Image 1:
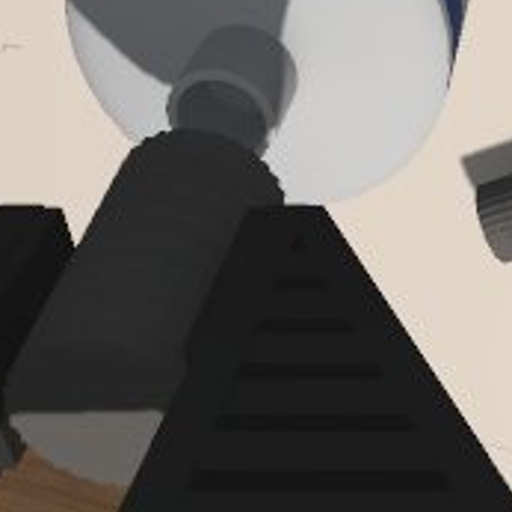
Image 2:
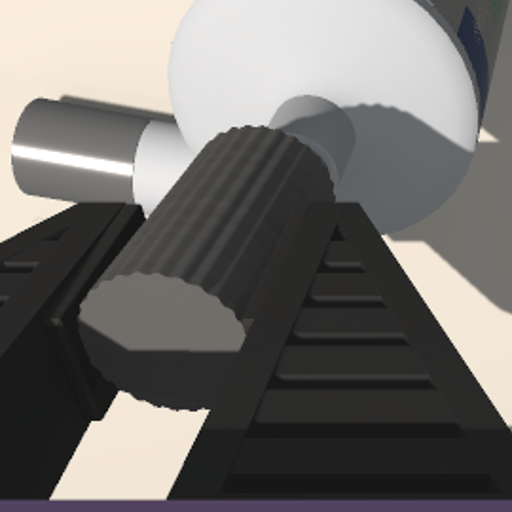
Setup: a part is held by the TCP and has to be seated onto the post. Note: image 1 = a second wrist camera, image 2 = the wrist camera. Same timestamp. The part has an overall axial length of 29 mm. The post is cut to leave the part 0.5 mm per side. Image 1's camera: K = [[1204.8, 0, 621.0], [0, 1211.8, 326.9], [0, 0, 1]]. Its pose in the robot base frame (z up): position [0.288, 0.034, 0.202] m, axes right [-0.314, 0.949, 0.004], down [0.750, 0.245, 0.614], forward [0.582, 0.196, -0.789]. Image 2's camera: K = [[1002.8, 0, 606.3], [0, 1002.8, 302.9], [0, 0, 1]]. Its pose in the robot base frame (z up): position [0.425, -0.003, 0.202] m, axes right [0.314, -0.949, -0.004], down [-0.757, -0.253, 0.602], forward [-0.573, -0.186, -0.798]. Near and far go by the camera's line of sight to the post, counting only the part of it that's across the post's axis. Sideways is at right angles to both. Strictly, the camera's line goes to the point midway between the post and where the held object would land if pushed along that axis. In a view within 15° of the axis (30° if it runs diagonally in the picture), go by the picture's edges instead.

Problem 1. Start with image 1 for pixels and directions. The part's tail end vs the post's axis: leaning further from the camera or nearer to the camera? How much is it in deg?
1.1 degrees further
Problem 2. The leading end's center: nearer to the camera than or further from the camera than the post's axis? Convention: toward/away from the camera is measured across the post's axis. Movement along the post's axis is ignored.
Further
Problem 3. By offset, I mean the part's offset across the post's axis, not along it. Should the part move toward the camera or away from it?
toward
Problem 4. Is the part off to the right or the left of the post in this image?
The right
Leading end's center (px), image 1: (203, 199)
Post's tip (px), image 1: (221, 120)
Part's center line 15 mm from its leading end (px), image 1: (161, 299)
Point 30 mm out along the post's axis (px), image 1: (123, 303)
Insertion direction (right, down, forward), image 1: [0.00, -0.61, 0.79]
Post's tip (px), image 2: (293, 173)
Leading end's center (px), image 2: (266, 188)
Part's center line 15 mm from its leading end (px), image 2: (221, 259)
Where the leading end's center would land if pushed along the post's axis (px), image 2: (287, 148)
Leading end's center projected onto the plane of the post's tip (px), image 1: (228, 150)
